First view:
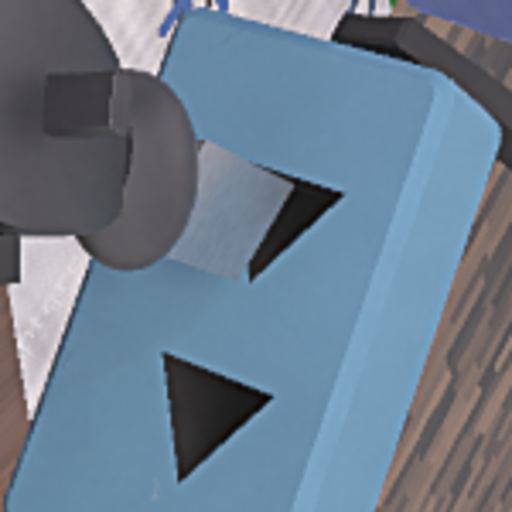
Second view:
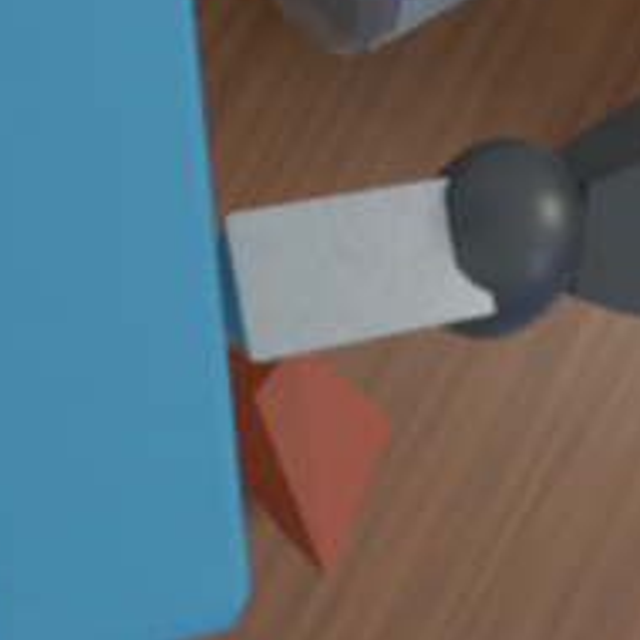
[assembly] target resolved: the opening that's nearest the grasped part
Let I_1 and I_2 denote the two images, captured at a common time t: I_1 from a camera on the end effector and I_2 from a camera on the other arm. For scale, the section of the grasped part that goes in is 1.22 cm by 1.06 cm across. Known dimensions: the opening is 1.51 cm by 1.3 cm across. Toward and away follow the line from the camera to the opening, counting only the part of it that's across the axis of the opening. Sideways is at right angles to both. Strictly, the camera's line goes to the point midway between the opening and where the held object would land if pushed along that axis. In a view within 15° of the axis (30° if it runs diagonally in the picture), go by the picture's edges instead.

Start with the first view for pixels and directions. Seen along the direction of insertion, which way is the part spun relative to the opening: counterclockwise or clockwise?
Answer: It's spun counterclockwise.
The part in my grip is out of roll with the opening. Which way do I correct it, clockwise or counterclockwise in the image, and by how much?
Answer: Clockwise, by 18°.
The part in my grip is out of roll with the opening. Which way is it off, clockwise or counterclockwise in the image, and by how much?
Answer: Counterclockwise, by 18°.
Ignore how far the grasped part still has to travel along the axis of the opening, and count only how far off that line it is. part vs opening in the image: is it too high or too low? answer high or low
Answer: low
